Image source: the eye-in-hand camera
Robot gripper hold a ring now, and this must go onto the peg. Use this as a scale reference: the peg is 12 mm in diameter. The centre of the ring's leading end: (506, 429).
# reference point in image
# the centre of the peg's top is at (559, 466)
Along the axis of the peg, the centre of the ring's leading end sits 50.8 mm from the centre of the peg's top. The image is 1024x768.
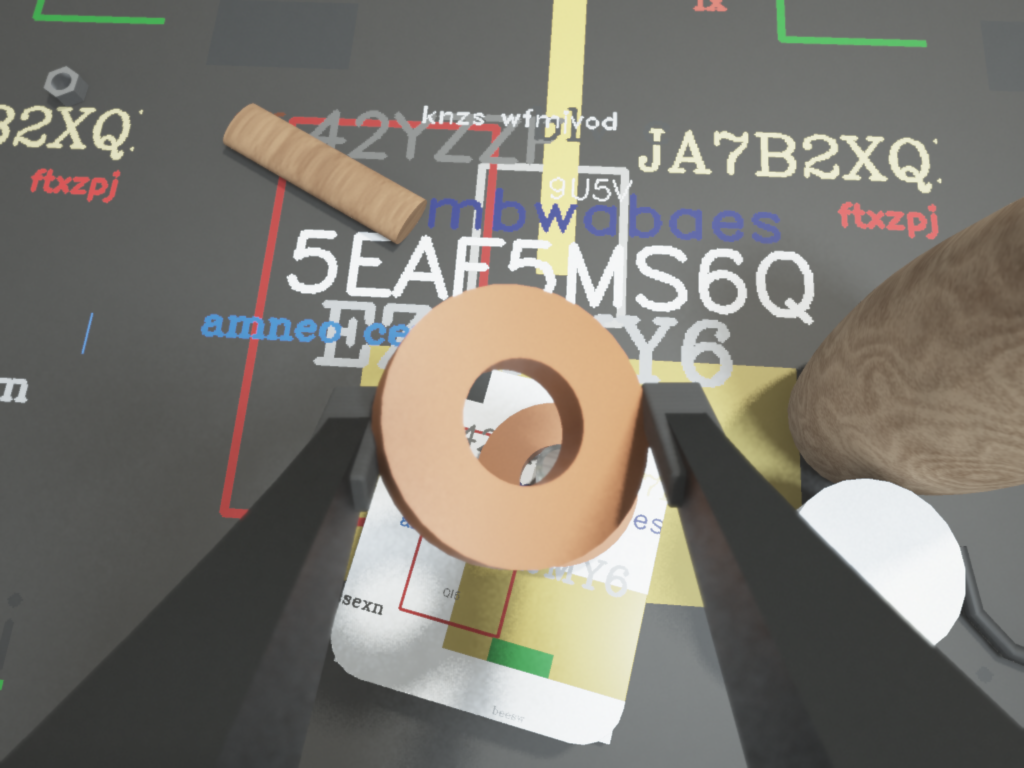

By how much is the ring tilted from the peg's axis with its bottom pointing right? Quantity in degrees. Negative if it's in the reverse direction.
-24

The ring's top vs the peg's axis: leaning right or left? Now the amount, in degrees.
Right, 24°

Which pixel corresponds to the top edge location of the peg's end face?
(559, 449)

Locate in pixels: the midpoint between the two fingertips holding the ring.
(516, 399)

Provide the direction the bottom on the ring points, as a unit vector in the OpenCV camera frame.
[-0.37, 0.22, 0.90]

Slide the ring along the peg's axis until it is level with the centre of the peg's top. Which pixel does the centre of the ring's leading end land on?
(515, 469)

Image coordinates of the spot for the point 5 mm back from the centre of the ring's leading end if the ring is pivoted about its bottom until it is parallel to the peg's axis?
(505, 423)
